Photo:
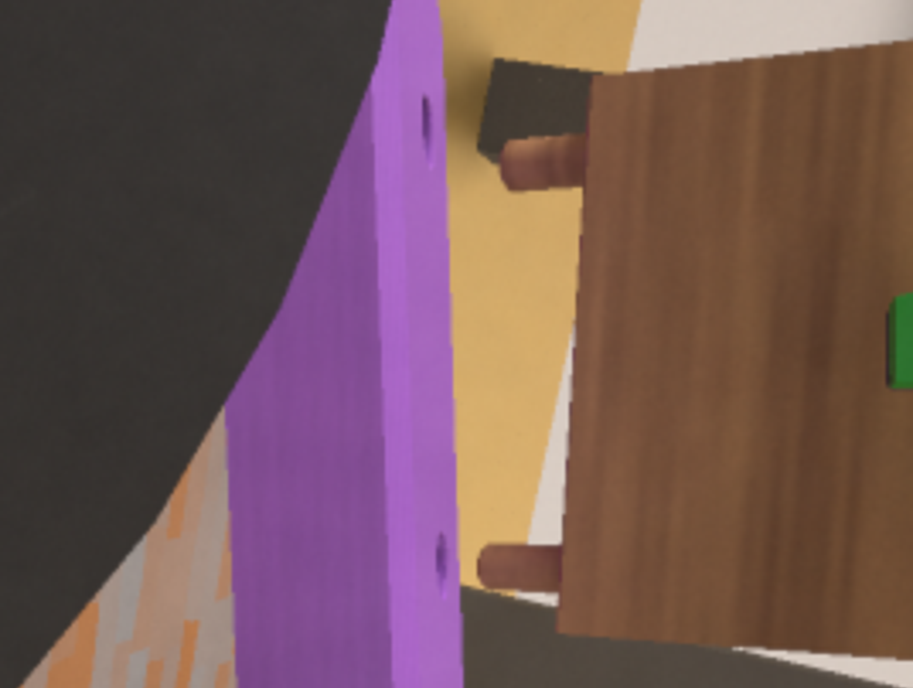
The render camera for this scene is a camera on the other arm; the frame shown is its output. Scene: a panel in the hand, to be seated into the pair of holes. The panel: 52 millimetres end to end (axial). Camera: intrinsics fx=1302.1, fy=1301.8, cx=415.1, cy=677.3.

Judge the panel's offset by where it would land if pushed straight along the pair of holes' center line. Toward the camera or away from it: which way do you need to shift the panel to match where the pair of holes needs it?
Toward

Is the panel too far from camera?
Yes

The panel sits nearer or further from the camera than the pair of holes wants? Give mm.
Further, 12.7 mm.

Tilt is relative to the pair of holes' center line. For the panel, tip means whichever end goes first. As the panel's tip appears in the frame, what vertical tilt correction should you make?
Tip tilted down

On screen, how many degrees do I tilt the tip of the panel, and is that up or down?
3°, down

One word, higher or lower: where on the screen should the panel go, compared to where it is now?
higher

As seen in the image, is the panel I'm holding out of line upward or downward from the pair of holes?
downward

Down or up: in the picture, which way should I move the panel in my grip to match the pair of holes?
up

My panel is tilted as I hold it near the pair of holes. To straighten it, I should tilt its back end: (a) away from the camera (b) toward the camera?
a

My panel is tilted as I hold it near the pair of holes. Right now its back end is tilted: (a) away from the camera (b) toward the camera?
b

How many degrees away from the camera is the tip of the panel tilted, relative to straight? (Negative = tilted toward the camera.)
15°
